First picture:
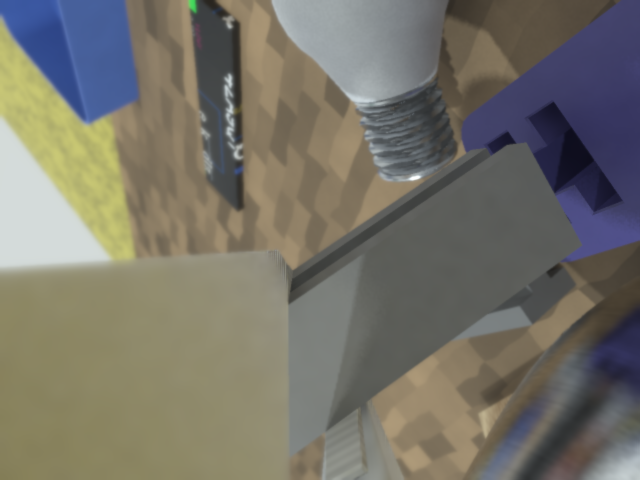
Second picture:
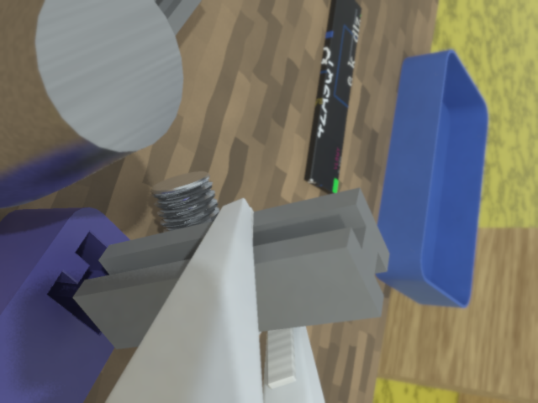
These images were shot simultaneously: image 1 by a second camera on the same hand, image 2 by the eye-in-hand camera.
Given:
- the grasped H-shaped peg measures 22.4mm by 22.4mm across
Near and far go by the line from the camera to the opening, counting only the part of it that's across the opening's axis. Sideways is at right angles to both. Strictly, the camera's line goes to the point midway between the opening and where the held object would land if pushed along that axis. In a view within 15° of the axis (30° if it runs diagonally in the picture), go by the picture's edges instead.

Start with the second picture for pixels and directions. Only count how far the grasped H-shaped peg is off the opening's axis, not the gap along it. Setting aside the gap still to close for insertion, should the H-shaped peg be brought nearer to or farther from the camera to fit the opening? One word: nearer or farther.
farther
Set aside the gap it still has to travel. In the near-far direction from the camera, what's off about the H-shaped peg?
It's too near the camera.
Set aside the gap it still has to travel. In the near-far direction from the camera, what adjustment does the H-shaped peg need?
Move it farther from the camera.
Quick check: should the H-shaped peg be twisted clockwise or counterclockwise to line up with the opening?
counterclockwise
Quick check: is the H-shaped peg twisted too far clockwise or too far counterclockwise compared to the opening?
clockwise
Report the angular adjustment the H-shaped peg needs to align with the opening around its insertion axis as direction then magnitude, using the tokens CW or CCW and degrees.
CCW 11.0
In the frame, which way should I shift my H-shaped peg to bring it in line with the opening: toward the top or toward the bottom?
top
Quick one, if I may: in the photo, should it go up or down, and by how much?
Up, 3.3 mm
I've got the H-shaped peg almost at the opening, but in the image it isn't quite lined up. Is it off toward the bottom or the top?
bottom
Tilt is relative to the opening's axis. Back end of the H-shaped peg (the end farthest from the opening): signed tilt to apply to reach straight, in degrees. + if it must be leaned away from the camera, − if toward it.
-7.8°
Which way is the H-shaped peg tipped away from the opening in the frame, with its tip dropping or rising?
dropping
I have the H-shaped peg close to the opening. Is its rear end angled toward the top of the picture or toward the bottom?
Top
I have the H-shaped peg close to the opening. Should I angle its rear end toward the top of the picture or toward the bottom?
Bottom
